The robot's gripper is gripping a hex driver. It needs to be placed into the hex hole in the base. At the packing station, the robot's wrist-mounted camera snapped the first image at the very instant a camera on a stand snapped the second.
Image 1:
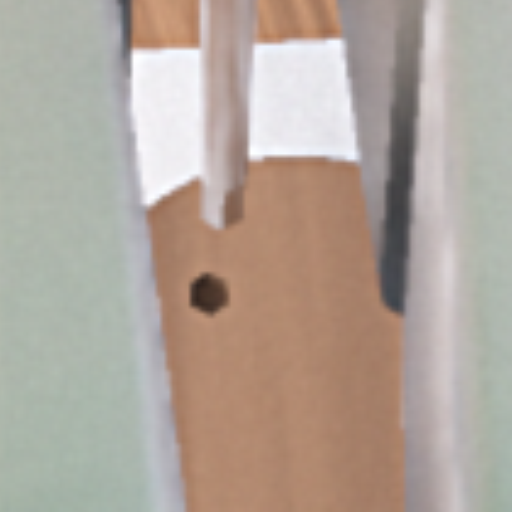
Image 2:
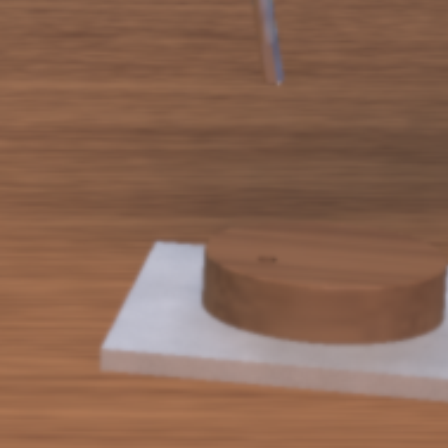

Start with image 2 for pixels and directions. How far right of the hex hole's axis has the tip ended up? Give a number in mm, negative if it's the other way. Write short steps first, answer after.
Tip at x=273, y=82, hex hole at x=266, y=259
Gap along the axis ≈ 43.9 mm
Pushed straight in, it lands at x=263, y=259
Its miss has a component of 2.9 px left
Scale that way ≈ 4.14 px/mm
Offset = 2.9 / 4.14 = 0.7 mm
So: -0.7
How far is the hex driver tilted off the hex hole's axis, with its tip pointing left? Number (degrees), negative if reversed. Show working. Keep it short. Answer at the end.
Tip at x=273, y=82
10 mm back along its center line: x=267, y=41
If it were straight, that would be at x=276, y=41
The difference has a component of 8.2 px left
At about 4.21 px/mm, that's 8.2 / 4.21 = 1.9 mm
Its tail end leans asin(1.9 / 10) = 11° that way, so its tip points right
So: -11
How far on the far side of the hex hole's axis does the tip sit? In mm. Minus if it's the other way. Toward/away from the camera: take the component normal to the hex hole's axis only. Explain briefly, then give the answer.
Tip at x=273, y=82, hex hole at x=266, y=259
Gap along the axis ≈ 43.9 mm
Pushed straight in, it lands at x=263, y=259
Its miss has a component of 0.1 px away from the camera
Scale that way ≈ 1.12 px/mm
Offset = 0.1 / 1.12 = 0.1 mm
So: +0.1
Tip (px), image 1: x=222, y=208
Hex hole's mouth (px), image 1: x=209, y=293
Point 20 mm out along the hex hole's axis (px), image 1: x=214, y=261
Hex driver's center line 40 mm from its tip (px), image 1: x=227, y=28
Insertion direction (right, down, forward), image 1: [0.02, 0.42, 0.91]
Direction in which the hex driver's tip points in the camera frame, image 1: [0.04, 0.59, 0.81]
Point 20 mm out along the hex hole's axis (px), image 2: x=271, y=179
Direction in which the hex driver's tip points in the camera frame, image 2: [0.16, 0.97, 0.20]
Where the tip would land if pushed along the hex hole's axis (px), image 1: x=208, y=287
